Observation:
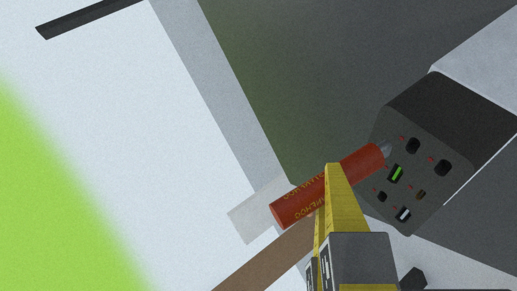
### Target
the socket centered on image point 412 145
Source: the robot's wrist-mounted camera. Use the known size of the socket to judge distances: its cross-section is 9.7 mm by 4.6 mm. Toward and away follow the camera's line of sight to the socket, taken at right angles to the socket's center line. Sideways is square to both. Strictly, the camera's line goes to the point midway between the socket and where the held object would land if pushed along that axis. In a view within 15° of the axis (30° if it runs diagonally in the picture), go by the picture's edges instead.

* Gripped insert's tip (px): (387, 147)
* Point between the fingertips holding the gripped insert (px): (327, 175)
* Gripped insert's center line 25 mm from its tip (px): (334, 180)
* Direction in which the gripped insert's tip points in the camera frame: [0.85, -0.49, 0.18]
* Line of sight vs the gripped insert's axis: 60.0°
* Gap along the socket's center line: 10.1 mm
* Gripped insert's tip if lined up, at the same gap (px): (395, 159)
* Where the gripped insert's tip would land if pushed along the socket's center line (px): (404, 134)

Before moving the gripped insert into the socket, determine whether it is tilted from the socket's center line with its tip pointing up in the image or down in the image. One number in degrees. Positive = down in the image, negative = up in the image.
5.6

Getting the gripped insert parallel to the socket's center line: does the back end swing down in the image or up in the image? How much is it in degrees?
5.6° down

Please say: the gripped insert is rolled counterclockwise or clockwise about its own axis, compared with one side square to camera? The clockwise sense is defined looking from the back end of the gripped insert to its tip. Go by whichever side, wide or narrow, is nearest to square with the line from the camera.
Counterclockwise

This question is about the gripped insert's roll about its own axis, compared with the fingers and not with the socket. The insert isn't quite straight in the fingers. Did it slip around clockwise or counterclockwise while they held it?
It slipped around counterclockwise, 8.6 degrees.

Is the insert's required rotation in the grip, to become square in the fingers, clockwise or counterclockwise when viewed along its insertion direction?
Clockwise

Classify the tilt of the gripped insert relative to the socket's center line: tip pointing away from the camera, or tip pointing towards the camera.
Towards
